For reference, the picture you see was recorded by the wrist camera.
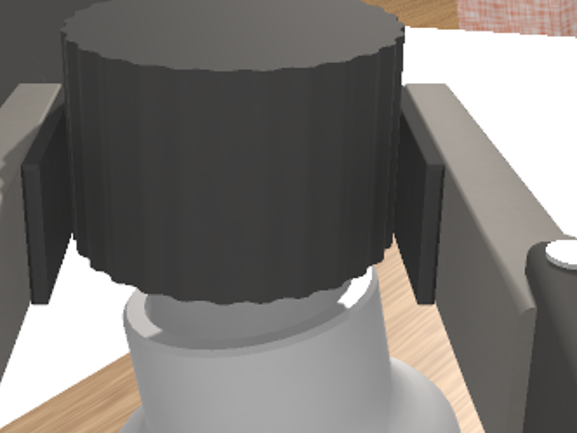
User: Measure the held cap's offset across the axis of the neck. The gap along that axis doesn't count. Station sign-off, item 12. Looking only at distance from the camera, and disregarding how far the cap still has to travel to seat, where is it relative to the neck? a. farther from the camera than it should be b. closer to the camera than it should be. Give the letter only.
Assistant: b
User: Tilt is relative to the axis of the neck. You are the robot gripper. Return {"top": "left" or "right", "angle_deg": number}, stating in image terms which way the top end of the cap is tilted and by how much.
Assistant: {"top": "right", "angle_deg": 10}
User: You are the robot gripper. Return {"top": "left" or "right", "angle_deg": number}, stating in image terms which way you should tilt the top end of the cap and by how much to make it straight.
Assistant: {"top": "left", "angle_deg": 10}
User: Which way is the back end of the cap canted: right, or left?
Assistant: It's canted right.
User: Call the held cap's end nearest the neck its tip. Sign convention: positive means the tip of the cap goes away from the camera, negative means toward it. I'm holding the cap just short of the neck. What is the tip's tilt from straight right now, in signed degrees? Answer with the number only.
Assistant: 4
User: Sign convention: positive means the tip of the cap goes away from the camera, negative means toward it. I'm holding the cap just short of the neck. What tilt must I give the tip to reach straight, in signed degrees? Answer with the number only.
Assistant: -4
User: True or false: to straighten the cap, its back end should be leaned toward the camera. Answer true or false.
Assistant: false
